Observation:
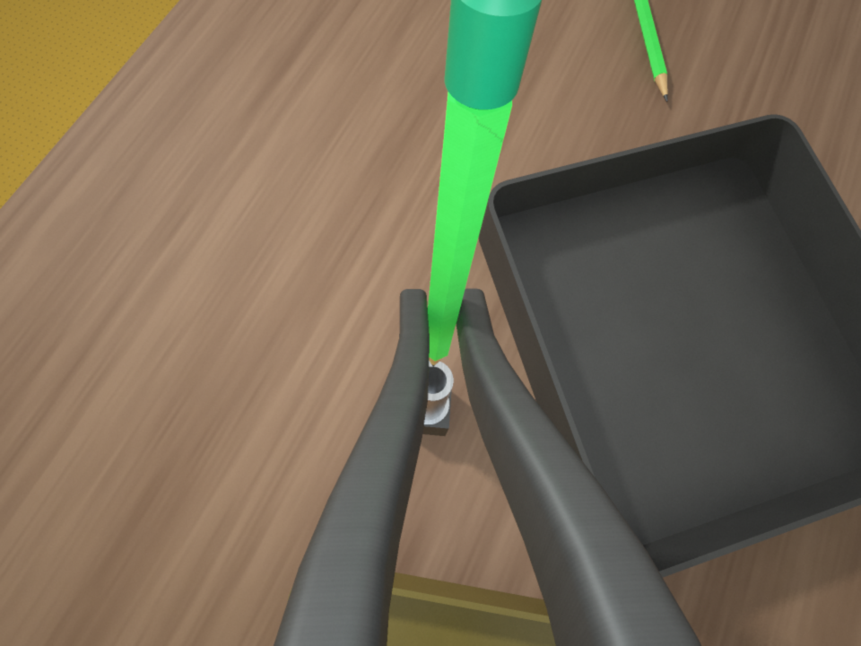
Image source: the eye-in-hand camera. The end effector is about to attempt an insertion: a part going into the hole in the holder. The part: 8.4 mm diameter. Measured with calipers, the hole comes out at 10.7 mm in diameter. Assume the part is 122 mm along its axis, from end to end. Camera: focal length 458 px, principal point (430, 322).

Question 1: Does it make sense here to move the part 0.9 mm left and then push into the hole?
Not yet. That move goes the wrong way. Move the part 0.9 mm right. Then slide it straight in.
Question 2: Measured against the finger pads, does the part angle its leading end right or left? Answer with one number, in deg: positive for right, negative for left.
0
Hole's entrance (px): (432, 379)
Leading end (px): (433, 365)
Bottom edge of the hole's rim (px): (432, 393)
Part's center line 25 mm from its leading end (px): (437, 340)
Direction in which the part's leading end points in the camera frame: [-0.04, 0.37, 0.93]
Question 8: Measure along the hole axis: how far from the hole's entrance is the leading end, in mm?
Unclear when looking along the axis: about 9 to 28 mm. A look from the side would settle it.
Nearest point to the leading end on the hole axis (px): (435, 363)
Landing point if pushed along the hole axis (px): (430, 381)
